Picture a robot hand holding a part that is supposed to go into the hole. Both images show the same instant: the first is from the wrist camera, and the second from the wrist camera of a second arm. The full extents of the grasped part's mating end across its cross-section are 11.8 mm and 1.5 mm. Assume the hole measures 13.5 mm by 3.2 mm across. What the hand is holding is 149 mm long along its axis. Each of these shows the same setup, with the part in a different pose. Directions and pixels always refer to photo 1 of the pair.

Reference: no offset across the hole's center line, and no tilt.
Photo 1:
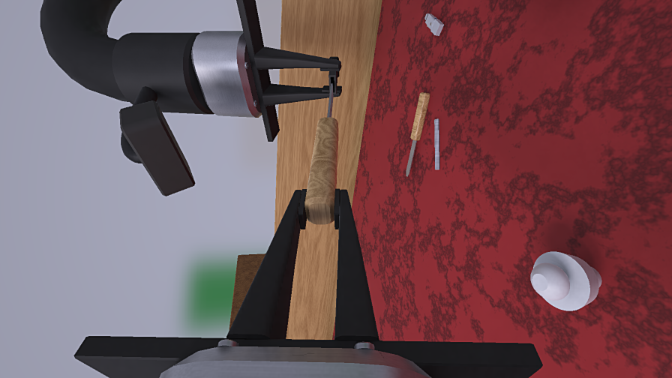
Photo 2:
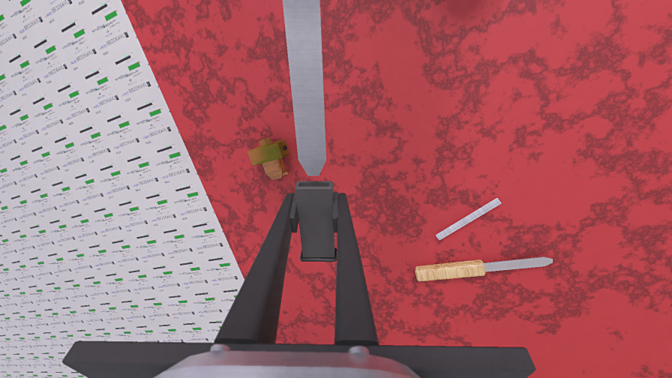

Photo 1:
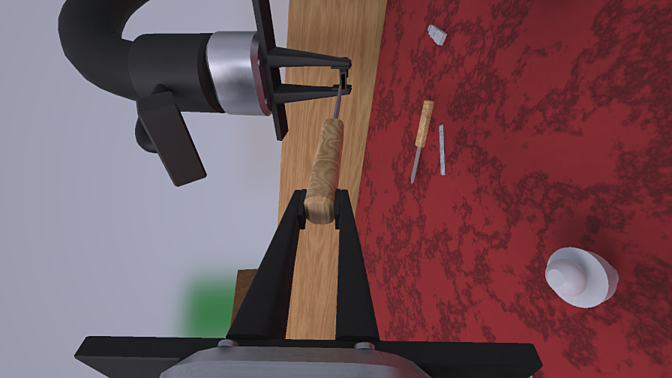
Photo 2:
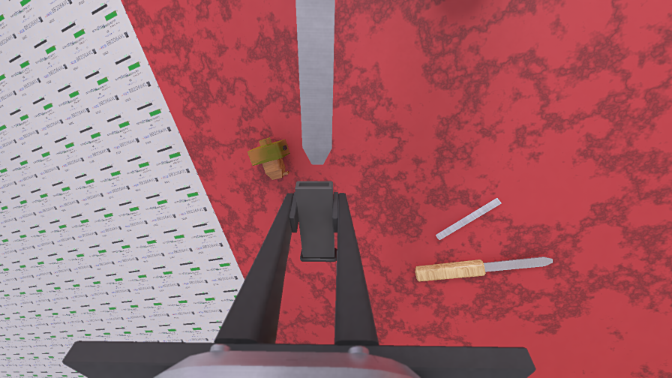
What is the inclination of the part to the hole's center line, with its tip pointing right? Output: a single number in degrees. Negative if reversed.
+3
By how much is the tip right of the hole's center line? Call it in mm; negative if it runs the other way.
-1.7
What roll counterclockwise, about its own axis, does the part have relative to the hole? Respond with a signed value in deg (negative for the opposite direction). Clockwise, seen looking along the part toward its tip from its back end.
0
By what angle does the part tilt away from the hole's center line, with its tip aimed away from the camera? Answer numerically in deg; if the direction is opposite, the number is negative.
-3
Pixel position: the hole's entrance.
[343, 82]
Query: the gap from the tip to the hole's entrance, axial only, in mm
11.2 mm

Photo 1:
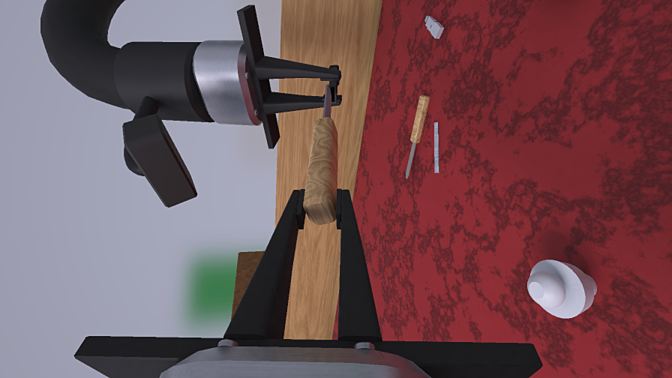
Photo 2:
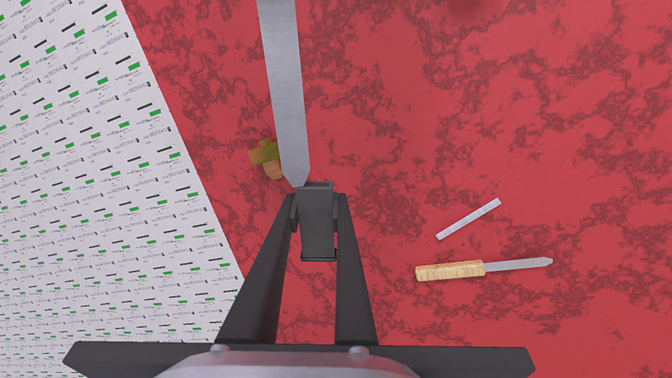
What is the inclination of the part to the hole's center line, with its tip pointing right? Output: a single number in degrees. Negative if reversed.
-1
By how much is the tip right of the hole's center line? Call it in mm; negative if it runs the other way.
-3.8
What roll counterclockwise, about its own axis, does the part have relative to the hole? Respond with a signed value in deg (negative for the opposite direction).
+14
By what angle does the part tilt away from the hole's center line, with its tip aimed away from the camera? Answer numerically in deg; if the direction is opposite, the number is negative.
+1
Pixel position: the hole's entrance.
[332, 94]
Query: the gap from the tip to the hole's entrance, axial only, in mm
0.7 mm

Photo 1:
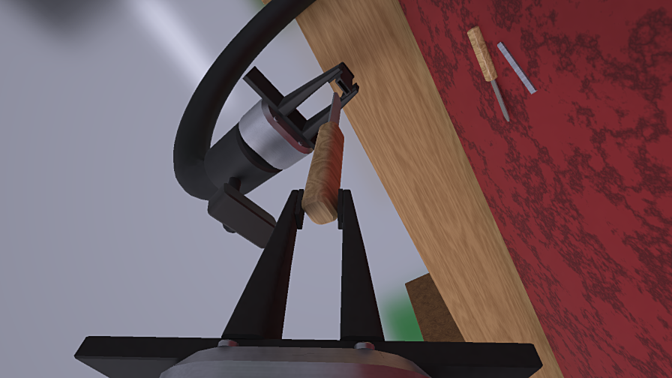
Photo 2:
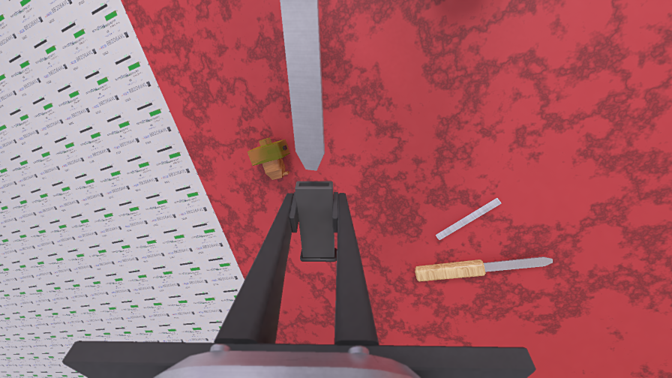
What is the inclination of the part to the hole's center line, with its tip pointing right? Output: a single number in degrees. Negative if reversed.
0
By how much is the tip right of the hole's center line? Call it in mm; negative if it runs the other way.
-3.7
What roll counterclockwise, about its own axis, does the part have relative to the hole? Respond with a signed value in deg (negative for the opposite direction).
-13
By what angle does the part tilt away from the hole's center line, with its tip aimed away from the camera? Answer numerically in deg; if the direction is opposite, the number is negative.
0
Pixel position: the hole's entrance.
[343, 87]
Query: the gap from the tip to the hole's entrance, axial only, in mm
10.6 mm

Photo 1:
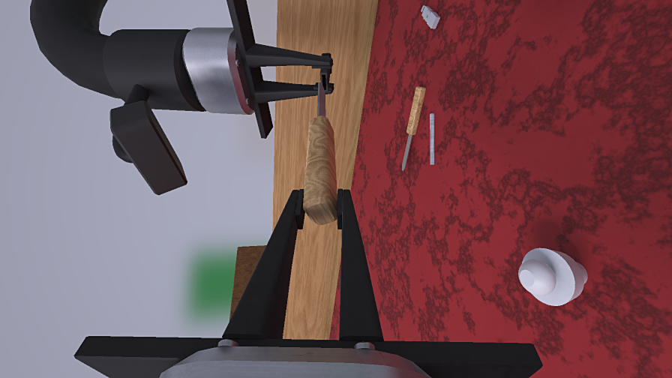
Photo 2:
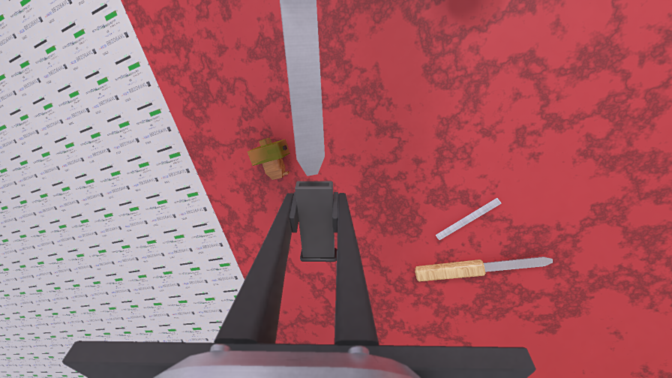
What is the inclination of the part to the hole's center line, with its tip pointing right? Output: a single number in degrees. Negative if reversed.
-3
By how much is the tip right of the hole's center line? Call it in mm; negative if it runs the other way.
-1.6
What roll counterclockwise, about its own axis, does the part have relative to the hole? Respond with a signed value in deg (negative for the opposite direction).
+19
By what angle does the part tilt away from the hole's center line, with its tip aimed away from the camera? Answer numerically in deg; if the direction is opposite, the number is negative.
+2
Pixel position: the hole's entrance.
[324, 82]
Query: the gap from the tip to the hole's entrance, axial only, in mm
5.9 mm
